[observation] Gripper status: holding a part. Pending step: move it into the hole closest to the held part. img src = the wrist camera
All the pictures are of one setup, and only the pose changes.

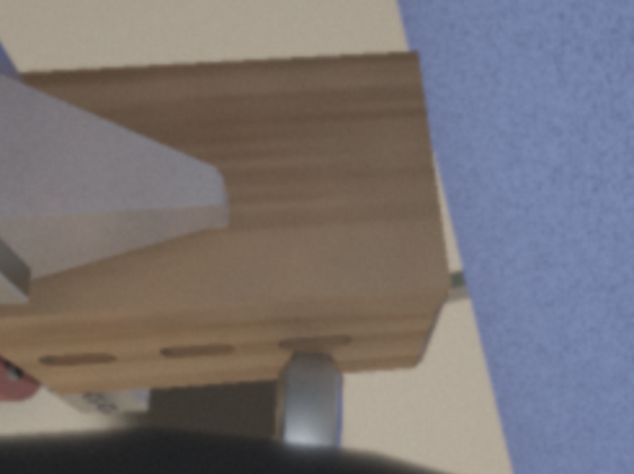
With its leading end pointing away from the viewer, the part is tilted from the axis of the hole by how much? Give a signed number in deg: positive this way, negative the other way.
-5
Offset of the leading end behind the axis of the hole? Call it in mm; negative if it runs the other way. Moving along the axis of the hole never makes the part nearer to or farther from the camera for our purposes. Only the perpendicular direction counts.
4
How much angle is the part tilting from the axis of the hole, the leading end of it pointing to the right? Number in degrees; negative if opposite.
6
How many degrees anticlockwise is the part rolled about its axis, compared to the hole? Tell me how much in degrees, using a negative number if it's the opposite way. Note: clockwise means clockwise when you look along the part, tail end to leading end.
-6
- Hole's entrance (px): [315, 342]

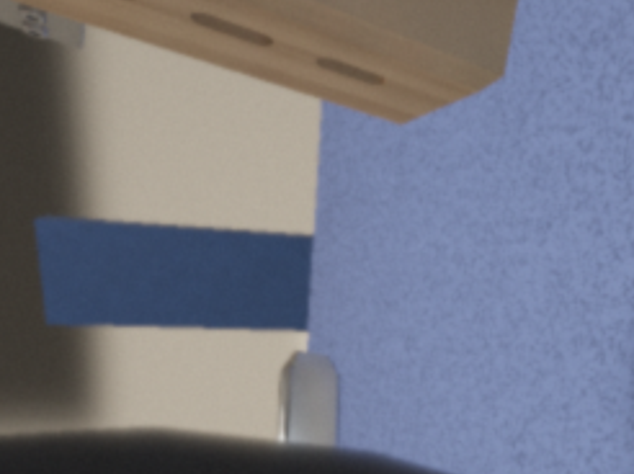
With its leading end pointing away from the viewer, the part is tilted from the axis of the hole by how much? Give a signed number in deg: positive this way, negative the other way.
21
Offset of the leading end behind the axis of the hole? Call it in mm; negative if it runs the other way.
-4
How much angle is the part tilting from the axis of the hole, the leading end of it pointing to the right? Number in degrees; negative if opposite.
-6
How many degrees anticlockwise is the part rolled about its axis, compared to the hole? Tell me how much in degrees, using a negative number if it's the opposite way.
-1
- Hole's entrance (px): [351, 71]

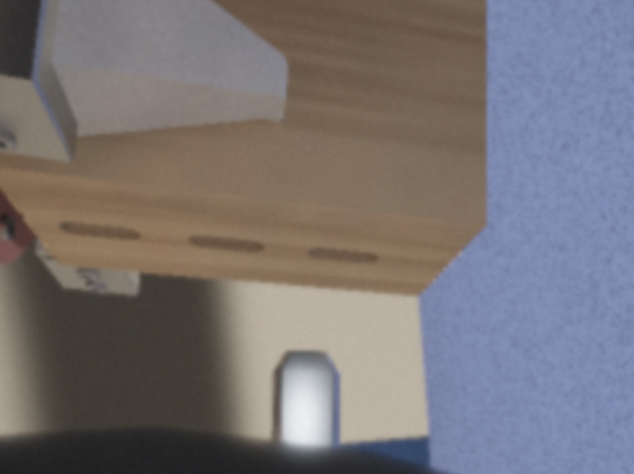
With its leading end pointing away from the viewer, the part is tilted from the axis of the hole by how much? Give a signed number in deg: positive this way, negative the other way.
-6
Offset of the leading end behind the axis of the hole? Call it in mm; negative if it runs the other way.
-3
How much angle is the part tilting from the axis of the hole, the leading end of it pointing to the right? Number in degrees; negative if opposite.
-1
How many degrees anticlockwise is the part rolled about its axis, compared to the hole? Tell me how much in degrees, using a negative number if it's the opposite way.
-1
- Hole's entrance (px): [342, 255]
